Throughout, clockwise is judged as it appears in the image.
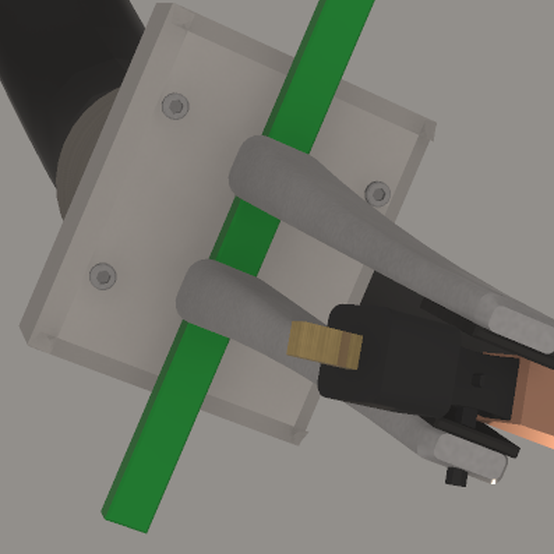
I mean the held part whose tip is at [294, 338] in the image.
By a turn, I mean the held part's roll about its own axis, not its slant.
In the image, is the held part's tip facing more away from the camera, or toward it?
Toward
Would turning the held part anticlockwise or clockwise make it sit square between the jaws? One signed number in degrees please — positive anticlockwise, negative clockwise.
-16
